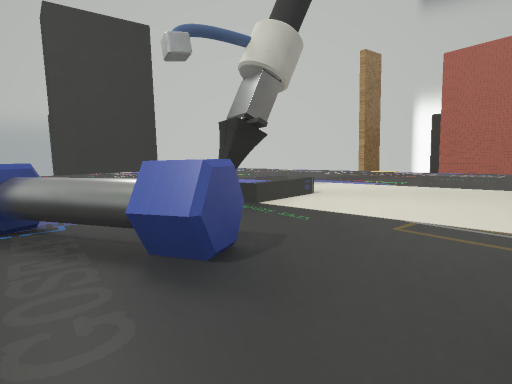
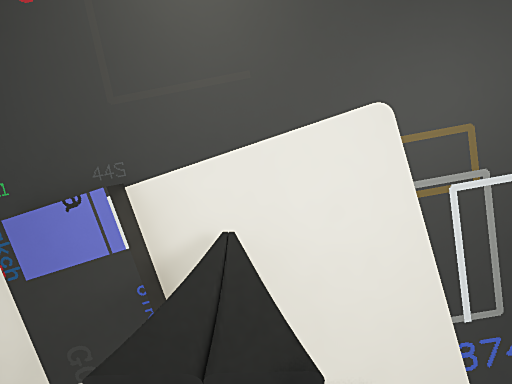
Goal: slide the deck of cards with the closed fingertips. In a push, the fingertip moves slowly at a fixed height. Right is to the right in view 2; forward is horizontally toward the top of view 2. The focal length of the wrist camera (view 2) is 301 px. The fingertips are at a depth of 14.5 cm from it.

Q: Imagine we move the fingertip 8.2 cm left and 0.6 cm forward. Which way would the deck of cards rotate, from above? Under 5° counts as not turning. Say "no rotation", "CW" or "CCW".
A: CCW
